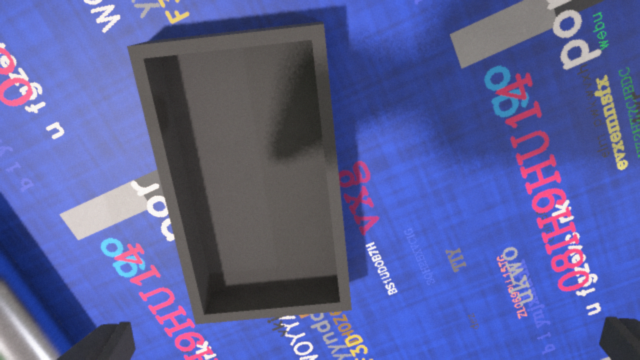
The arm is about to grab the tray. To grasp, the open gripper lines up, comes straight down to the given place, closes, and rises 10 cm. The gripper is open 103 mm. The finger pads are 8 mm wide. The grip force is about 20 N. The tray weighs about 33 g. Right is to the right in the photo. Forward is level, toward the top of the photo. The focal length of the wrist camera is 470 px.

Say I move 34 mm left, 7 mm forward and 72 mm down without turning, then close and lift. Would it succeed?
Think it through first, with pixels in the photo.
Open fingertips: (108, 183) and (396, 180)
Their height above the table: 8 mm
Way in: clear.
The fingers overlap it by 11 mm from their tips.
Width at the pads: 59 mm
Once gripped, the pads press on it about 5° from head-on.
Weight: about 33 g
Center of mass: (256, 179), 1 mm horizontally from the middle of where it's gripped
The pads can hold that.
Answer: Yes
